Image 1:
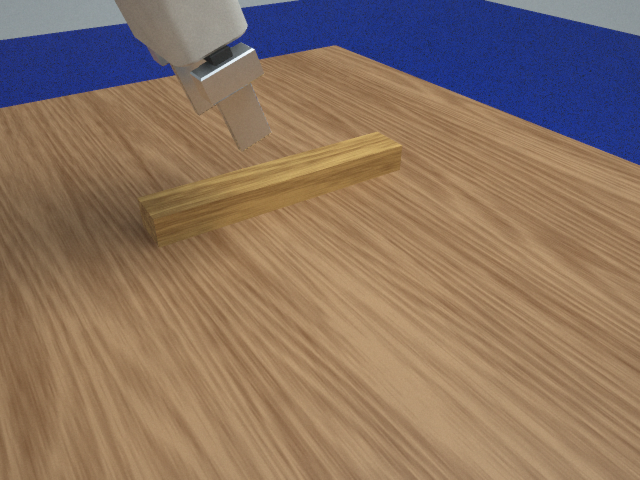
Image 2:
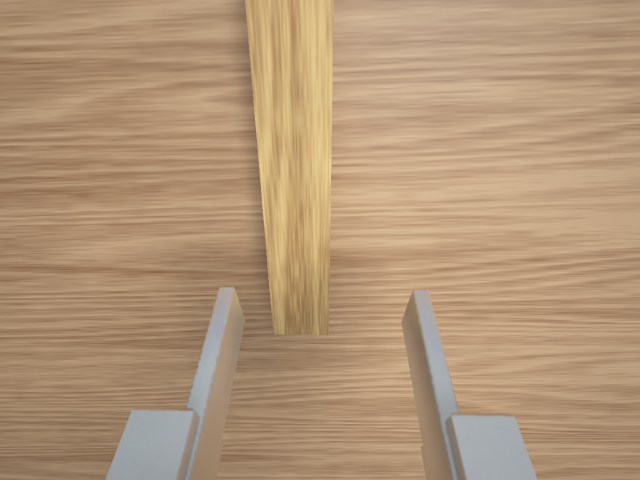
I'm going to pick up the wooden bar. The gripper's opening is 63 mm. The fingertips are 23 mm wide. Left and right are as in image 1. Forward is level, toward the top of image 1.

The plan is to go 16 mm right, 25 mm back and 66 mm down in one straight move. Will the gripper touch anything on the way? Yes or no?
Yes
